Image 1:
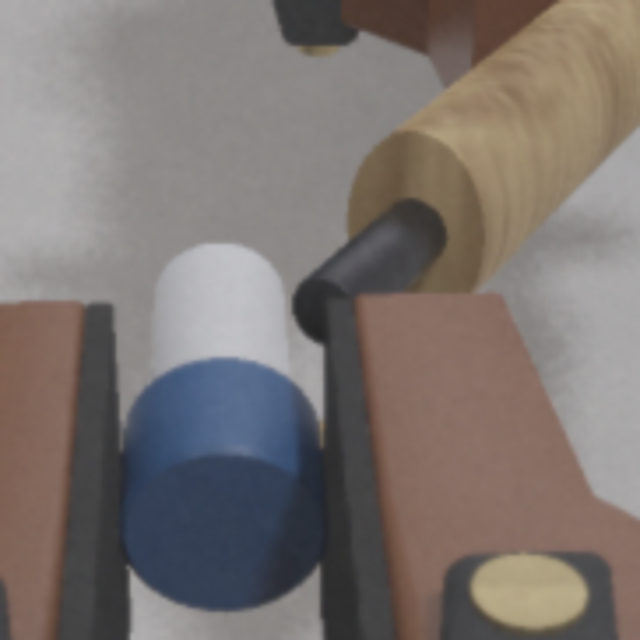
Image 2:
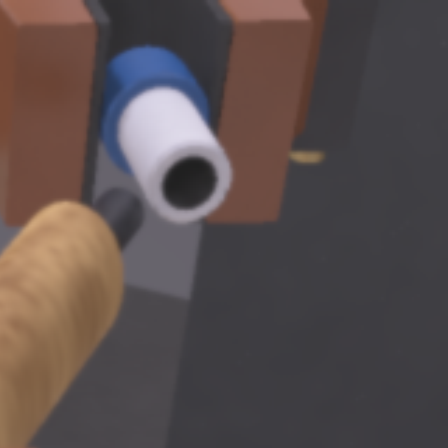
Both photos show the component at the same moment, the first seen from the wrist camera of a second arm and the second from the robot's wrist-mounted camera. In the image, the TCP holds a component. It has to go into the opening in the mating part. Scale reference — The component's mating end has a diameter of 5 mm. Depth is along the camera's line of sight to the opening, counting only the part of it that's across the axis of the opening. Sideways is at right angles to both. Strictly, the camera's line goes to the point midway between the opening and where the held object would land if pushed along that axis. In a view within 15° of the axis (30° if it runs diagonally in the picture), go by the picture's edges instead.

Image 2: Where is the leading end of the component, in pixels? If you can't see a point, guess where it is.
[120, 211]
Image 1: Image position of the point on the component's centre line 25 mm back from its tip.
[474, 178]
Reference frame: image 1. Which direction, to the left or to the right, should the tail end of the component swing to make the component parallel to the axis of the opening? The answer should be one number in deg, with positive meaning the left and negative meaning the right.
29
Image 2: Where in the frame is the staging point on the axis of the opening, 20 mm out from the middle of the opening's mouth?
[240, 272]
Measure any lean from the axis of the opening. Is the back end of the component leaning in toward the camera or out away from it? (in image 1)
away
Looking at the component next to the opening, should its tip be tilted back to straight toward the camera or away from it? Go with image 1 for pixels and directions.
Its tip should be tilted back away from the camera.
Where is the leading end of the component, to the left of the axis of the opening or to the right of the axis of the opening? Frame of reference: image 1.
right
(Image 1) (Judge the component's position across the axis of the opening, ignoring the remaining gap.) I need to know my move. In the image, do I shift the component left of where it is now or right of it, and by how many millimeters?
Left of it, 7 mm
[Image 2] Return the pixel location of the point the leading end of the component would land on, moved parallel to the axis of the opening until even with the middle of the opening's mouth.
[118, 205]
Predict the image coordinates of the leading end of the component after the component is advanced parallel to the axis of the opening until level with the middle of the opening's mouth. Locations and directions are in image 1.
[325, 324]
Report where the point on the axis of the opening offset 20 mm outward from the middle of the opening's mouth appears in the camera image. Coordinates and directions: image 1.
[216, 150]
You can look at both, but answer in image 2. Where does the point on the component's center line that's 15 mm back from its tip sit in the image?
[64, 282]
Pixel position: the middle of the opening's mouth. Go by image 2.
[189, 183]
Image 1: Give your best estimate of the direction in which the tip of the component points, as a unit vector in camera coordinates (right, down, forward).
[-0.46, 0.47, -0.75]
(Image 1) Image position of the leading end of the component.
[324, 313]
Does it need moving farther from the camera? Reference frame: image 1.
No.
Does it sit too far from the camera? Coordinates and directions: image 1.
Yes.
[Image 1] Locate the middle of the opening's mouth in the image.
[219, 297]
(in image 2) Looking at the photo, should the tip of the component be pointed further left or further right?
It should be pointed further left.
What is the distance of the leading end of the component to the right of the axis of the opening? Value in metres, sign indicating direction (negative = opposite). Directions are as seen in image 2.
-0.007
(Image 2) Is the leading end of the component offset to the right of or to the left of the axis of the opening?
left
